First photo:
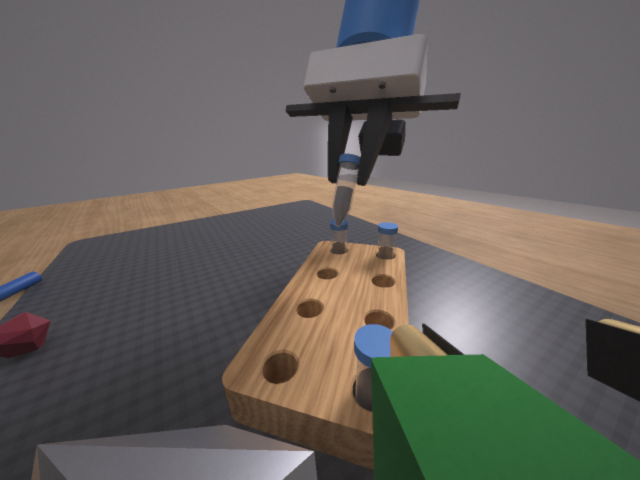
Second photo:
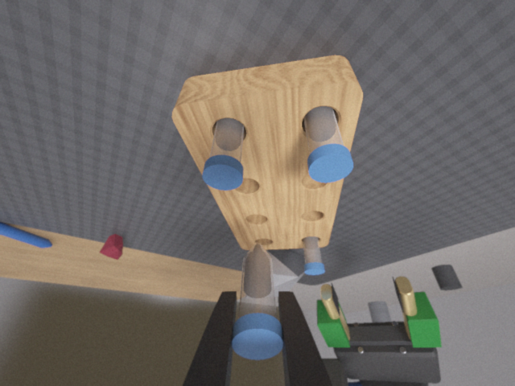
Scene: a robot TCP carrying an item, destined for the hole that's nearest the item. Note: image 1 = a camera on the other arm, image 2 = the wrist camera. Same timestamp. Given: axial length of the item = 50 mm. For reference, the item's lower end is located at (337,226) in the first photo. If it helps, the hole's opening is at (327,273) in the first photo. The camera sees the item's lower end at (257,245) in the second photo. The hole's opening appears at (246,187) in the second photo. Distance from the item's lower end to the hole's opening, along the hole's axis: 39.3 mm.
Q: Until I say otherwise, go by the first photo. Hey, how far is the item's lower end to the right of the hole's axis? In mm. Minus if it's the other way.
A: 8
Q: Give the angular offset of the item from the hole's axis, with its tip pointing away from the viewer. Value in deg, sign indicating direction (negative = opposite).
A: -26
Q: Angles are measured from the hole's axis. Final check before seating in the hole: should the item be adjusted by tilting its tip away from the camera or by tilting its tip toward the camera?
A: It should be adjusted by tilting its tip 26° away from the camera.
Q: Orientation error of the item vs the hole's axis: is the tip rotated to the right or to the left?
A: Left
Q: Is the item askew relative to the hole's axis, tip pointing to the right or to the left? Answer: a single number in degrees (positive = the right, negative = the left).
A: -12
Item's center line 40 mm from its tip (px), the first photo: (348,171)
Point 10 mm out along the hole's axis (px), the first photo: (326,261)
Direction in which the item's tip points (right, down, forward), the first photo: [-0.19, 0.98, -0.03]
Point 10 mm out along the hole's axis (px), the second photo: (245,200)
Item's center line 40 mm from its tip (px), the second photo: (257,317)
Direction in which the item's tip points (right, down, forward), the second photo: [0.00, -0.44, 0.90]
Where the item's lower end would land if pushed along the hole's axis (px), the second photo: (258,185)
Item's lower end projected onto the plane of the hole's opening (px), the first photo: (337,273)
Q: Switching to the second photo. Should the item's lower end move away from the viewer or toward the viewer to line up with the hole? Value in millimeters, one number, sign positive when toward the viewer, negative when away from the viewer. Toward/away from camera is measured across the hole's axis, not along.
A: -3
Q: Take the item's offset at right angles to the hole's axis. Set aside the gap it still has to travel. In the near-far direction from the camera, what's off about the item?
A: It's too near the camera.
